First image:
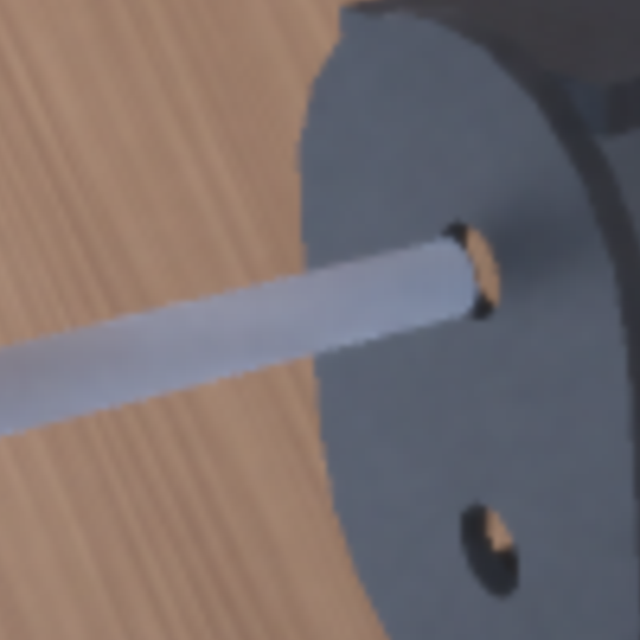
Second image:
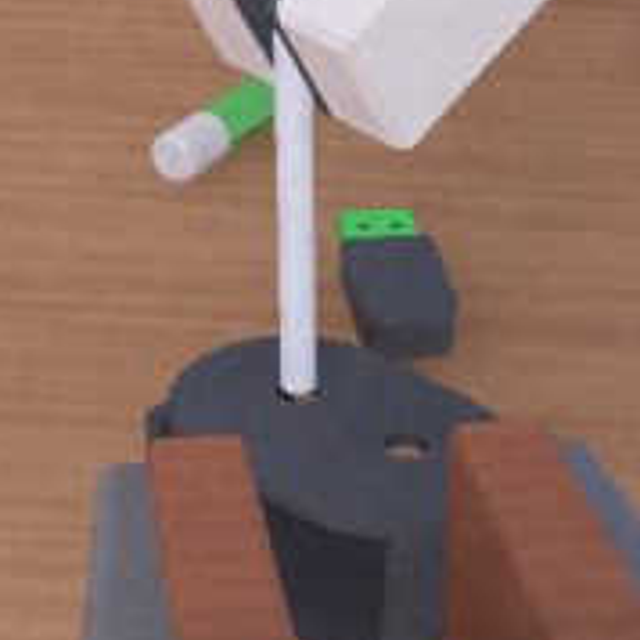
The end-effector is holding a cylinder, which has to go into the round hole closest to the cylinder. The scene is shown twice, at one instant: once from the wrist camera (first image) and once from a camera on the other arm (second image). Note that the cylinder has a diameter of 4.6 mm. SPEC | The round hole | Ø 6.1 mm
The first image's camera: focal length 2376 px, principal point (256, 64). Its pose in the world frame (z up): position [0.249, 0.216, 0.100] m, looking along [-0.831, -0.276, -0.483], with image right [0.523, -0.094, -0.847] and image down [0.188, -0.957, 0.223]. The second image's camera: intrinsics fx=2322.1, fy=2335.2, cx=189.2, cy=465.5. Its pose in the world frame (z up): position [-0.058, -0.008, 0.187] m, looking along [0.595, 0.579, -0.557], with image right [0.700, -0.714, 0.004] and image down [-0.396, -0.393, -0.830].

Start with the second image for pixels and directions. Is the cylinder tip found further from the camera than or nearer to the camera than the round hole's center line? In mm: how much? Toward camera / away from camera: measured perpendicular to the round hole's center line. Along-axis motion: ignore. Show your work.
The second image: tip at (298, 389), round hole at (298, 390)
The first image: tip at (463, 274), round hole at (468, 271)
Let g be the gap along the axis, d the offset away from the second image's camera, and s the offset to the right in the second image
s ≈ 0.0 mm
In the second image it looks 0.1 mm out along the axis: 0.85 g + 0.53 d = 0.1
In the first image it looks 0.3 mm out along the axis: 0.84 g - 0.52 d - 0.14 s = 0.3
Solving: g = 0.2 mm, d = -0.2 mm
=> nearer, 0.2 mm

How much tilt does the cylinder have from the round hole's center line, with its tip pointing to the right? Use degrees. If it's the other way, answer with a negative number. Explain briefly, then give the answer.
Tip at (298, 389)
30 mm back along its center line: (295, 180)
If it were straight, that would be at (306, 185)
The difference has a component of 11.0 px to the left
At about 7.97 px/mm, that's 11.0 / 7.97 = 1.4 mm
Its rear end leans asin(1.4 / 30) = 3° that way, so its tip points to the right
=> +3

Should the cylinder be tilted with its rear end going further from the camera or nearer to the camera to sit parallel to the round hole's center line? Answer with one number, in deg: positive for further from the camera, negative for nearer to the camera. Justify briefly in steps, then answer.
Tip at (298, 389)
30 mm back along its center line: (295, 180)
If it were straight, that would be at (306, 185)
The difference has a component of 5.6 px further from the camera
At about 3.65 px/mm, that's 5.6 / 3.65 = 1.5 mm
Its rear end leans asin(1.5 / 30) = 3° that way, so its tip points nearer to the camera
=> -3

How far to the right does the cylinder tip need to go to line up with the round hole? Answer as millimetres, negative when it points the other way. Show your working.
Tip at (298, 389), round hole at (298, 390)
Gap along the axis ≈ 0.3 mm
Pushed straight in, it lands at (298, 391)
Its miss has a component of 0.3 px to the right
Scale that way ≈ 7.55 px/mm
Offset = 0.3 / 7.55 = 0.0 mm
=> 0.0
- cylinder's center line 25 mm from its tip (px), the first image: (95, 367)
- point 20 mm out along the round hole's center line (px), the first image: (179, 366)
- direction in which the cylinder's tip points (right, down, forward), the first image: [0.85, -0.16, 0.51]
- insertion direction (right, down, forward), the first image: [0.85, -0.22, 0.48]
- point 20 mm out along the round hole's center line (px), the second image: (303, 257)
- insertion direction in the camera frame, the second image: [0.00, 0.83, 0.56]
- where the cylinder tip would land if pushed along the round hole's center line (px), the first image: (466, 273)
